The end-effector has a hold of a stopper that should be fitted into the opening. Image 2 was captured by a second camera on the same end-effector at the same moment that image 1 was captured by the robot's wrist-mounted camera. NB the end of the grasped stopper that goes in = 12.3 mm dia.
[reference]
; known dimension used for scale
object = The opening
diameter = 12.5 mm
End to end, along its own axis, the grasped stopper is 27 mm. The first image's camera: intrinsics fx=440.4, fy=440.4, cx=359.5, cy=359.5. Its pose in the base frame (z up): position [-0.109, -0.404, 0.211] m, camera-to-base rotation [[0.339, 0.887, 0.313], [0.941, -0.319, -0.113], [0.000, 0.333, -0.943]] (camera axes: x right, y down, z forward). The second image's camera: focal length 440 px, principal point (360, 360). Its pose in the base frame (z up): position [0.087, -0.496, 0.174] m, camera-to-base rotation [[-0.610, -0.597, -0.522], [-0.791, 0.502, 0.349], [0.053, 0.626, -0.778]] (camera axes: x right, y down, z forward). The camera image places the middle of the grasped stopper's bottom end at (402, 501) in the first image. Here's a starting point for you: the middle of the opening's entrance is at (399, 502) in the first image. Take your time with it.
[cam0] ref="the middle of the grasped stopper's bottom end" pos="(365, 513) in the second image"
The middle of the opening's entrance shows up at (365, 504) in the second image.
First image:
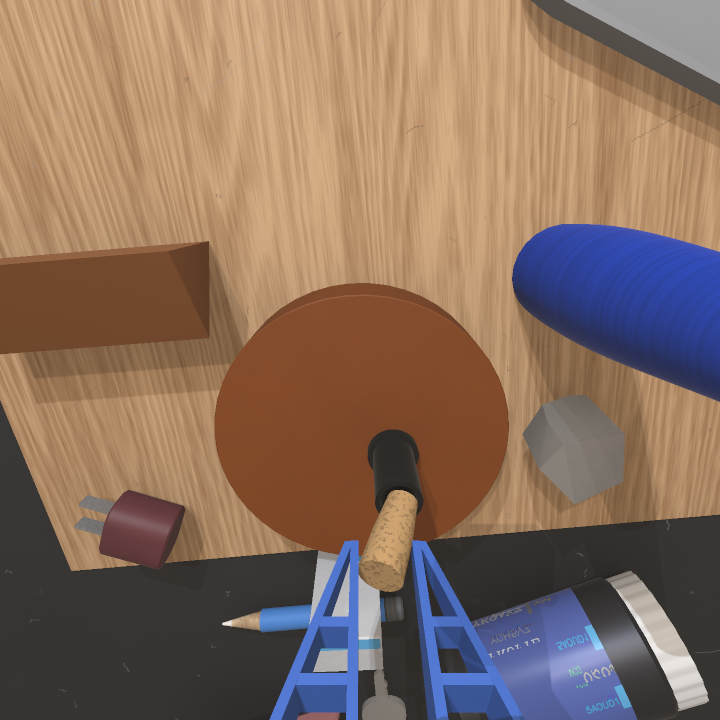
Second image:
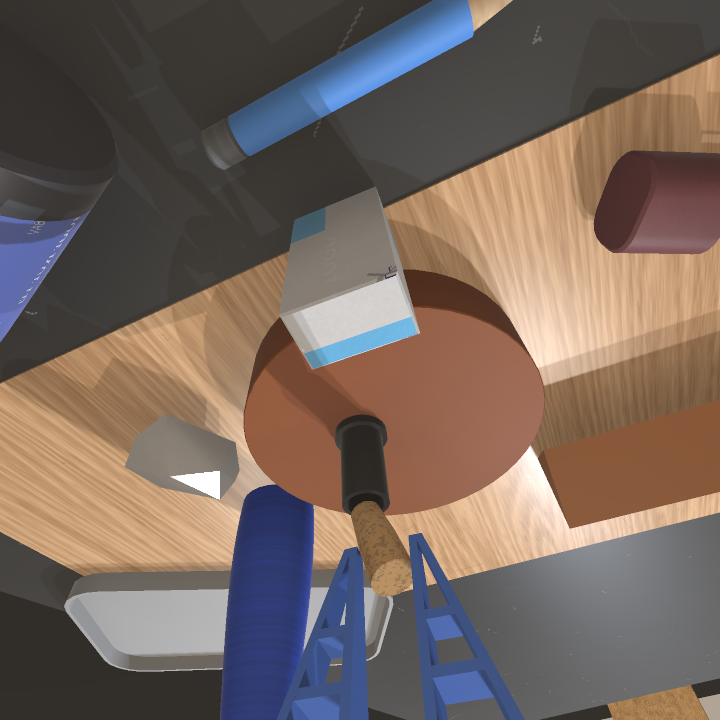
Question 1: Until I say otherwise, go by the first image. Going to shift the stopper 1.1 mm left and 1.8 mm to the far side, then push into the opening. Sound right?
No. Swing the stopper's rear end 19 degrees right and 10 degrees to the near side, pivoting on its tip. Then make that move, and slide it straight in.
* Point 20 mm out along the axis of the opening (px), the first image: (405, 547)
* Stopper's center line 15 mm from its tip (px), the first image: (390, 540)
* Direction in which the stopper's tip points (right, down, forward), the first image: [0.31, -0.51, 0.81]
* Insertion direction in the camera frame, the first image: [0.00, -0.33, 0.94]
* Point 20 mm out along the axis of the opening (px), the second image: (370, 564)
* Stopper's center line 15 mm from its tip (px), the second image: (380, 546)
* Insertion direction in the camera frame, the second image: [-0.05, -0.63, 0.78]
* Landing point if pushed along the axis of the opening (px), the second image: (365, 508)
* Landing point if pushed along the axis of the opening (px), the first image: (402, 497)
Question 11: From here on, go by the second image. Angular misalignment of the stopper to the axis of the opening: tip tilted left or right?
Left
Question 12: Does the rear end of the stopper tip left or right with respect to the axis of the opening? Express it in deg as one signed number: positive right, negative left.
14
